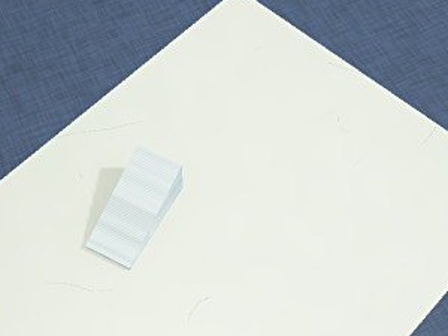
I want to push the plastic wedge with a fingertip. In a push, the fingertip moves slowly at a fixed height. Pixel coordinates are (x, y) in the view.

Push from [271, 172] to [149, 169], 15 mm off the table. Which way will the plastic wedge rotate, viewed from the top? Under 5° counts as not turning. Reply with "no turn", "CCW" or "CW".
CCW

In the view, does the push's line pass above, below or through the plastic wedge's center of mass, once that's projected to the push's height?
Above it

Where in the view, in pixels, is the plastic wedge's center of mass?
[141, 199]

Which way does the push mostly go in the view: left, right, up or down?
left
